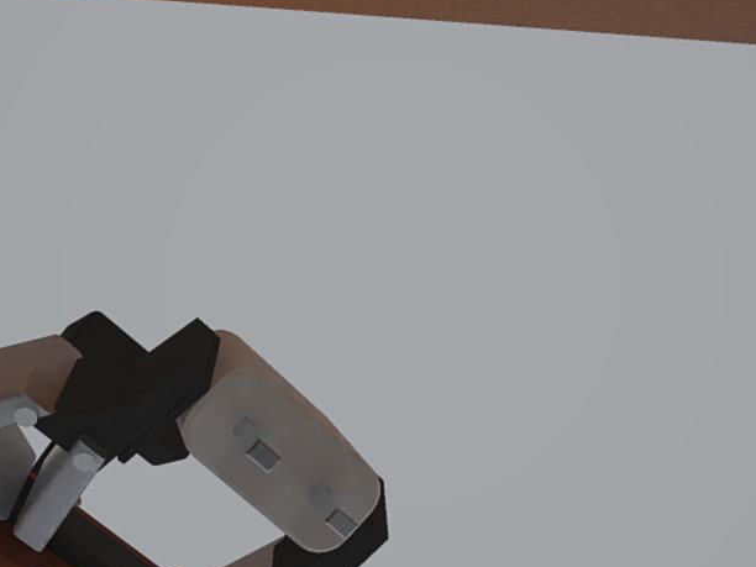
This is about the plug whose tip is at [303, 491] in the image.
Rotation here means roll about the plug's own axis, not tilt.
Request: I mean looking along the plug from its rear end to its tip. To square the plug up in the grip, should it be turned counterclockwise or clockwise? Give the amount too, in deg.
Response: 1 deg clockwise
